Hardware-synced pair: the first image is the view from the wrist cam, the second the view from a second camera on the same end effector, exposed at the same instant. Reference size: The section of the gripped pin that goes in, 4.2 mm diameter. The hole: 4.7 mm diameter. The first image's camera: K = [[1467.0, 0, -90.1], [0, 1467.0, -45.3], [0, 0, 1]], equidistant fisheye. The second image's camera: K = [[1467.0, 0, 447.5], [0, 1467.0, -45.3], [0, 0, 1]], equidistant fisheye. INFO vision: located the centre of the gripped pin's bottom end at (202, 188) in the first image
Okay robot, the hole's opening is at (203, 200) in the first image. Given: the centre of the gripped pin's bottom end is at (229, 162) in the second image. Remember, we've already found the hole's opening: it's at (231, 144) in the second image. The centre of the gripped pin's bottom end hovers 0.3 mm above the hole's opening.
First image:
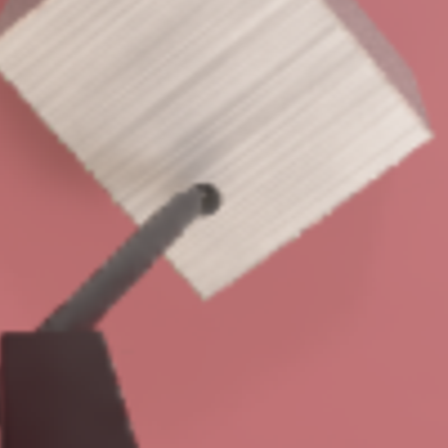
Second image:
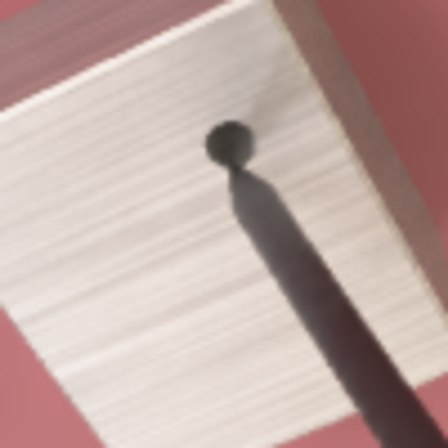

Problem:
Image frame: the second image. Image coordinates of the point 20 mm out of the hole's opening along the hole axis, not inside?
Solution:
(234, 269)
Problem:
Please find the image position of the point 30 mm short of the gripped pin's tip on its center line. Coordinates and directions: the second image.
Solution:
(369, 376)
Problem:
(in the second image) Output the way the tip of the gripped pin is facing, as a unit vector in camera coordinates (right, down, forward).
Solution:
[-0.45, -0.41, 0.80]
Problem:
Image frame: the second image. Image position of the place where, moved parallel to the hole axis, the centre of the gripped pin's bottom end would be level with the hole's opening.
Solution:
(229, 161)
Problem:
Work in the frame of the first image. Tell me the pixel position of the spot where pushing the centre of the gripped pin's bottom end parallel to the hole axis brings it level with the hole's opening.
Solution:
(202, 188)
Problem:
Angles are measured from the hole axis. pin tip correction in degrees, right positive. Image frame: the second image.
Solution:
18.8
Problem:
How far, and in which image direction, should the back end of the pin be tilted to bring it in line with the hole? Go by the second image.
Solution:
18.8° to the left
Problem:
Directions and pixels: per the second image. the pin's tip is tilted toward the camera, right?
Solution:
yes
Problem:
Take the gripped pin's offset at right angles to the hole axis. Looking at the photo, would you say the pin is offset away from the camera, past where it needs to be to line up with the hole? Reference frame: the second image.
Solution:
Yes
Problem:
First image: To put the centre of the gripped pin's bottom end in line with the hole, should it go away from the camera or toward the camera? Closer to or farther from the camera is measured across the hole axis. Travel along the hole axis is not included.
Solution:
Away
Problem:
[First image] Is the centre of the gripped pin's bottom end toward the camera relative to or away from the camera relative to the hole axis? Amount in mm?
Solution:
Toward, 2 mm
